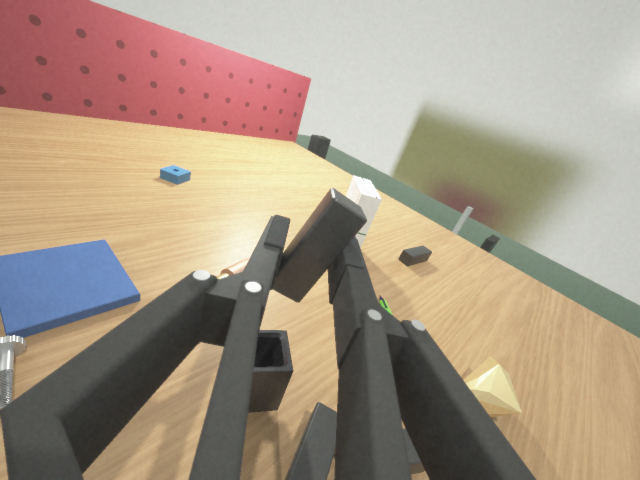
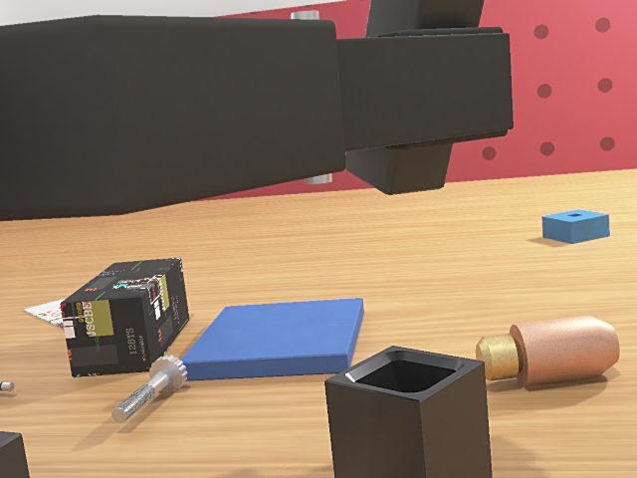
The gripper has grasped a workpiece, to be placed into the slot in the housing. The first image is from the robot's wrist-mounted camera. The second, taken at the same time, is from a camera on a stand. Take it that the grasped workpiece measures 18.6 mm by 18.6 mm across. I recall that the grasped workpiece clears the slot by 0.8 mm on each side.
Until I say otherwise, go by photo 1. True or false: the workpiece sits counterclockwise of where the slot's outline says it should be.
False.

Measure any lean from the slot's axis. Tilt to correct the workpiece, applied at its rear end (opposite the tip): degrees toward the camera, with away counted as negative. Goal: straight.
6°

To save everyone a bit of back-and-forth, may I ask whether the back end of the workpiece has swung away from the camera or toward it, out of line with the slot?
Away

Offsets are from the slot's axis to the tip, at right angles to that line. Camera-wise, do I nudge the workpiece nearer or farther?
nearer

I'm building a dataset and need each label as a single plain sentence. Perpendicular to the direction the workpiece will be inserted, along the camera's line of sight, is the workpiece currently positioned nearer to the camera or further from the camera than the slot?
It is positioned further from the camera.

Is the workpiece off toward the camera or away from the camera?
away from the camera

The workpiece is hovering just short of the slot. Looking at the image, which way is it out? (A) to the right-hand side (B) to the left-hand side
B

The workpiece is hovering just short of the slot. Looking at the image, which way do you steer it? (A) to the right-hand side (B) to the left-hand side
A

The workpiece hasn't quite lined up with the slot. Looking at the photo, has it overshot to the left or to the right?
It has overshot to the left.

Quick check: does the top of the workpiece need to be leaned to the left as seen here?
Yes.

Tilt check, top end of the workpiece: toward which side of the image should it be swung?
Left
